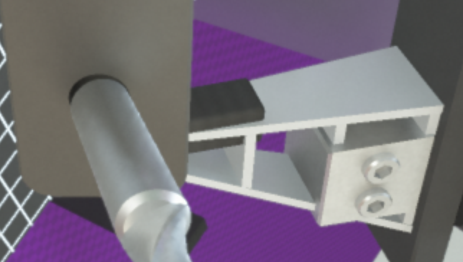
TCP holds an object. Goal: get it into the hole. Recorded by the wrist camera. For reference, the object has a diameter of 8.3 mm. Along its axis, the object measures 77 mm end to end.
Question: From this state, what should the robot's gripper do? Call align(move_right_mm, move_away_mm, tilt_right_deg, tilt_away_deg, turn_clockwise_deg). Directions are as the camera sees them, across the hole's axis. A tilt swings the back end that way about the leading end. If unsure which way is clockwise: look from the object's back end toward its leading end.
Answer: align(-0.1, 0.0, -12, 16, 0)

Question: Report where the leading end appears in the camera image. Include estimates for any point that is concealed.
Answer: (99, 104)

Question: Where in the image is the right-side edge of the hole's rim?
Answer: (129, 101)

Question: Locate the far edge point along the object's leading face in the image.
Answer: (98, 125)

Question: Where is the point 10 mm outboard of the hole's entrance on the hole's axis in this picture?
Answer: (93, 143)

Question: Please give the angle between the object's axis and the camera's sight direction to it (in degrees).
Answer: 25

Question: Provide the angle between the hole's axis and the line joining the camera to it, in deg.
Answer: 38

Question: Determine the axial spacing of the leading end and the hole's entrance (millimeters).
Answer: 1.3

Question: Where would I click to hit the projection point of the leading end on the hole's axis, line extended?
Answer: (98, 104)

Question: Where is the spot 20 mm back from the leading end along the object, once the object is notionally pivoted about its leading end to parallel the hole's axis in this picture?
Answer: (88, 200)
